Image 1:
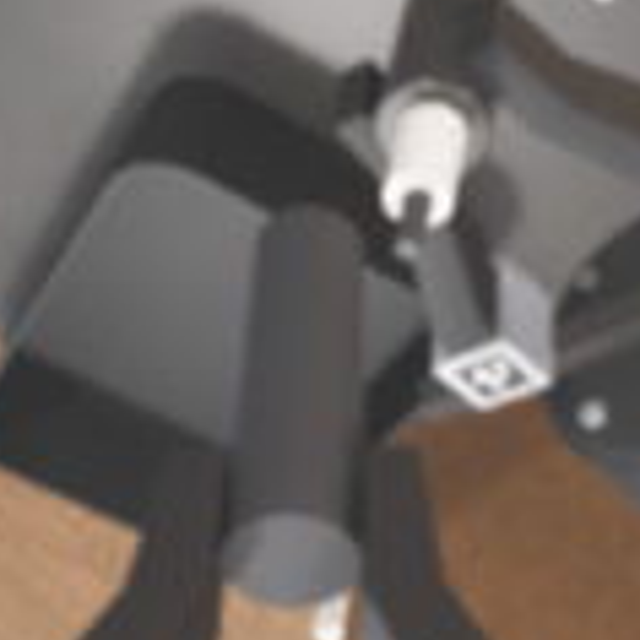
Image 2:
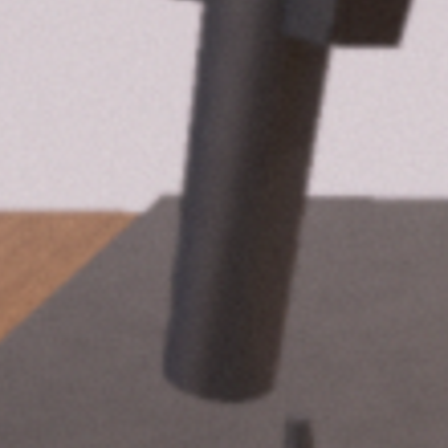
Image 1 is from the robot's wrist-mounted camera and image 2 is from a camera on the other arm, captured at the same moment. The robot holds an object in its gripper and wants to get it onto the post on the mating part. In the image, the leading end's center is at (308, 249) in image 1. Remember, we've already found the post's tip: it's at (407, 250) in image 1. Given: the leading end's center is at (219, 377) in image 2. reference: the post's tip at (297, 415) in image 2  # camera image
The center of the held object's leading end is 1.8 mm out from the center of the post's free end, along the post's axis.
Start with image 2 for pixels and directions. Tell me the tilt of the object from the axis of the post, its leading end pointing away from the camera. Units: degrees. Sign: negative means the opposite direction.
2
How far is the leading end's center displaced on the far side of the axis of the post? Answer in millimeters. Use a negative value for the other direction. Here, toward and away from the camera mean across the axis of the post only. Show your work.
Image 2: leading end at (219, 377), post at (297, 415)
Image 1: leading end at (308, 249), post at (407, 250)
Let g be the gap along the axis, d the offset away from image 2's camera, and s the offset to the right in image 2
s ≈ -10.0 mm
In image 2 it looks 5.5 mm out along the axis: 0.9 g + 0.43 d + 0.02 s = 5.5
In image 1 it looks -13.6 mm across the axis (right is positive): -0.79 d + 0.61 s = -13.6
Solving: g = 1.8 mm, d = 9.5 mm
Answer: 9.5
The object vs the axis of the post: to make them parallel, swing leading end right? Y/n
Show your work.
Leading end at (219, 377)
30 mm back along its center line: (250, 154)
If it were straight, that would be at (202, 148)
The difference has a component of 47.6 px right
At about 8.37 px/mm, that's 47.6 / 8.37 = 5.7 mm
Its tail end leans asin(5.7 / 30) = 11° that way, so its leading end points left
Answer: yes
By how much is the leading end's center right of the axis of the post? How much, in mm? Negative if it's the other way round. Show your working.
Leading end at (219, 377), post at (297, 415)
Gap along the axis ≈ 1.8 mm
Pushed straight on, it lands at (219, 389)
Its miss has a component of 76.2 px left
Scale that way ≈ 7.65 px/mm
Offset = 76.2 / 7.65 = 10.0 mm
Answer: -10.0
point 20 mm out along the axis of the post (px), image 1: (385, 353)
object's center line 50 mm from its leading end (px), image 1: (293, 517)
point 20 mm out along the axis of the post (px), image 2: (292, 264)
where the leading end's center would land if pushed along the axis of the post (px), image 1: (311, 241)
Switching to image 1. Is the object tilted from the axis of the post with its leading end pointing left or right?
left
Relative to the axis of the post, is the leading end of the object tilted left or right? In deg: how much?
left, 8°
